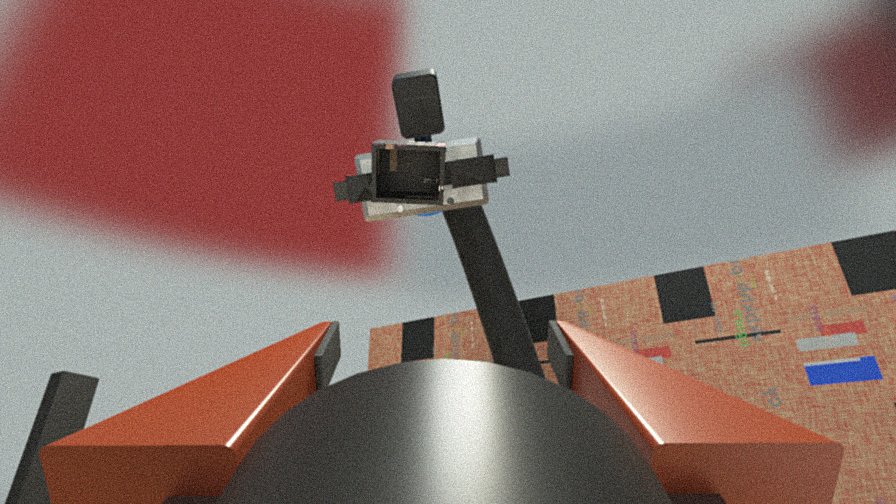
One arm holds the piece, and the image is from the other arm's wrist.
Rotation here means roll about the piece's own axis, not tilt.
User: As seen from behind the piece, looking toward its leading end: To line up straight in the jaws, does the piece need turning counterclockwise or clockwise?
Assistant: clockwise

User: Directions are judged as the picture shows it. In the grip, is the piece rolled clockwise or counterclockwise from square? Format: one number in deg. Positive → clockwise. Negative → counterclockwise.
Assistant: +11

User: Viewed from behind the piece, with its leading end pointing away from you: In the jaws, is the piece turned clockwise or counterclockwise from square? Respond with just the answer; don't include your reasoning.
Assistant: counterclockwise
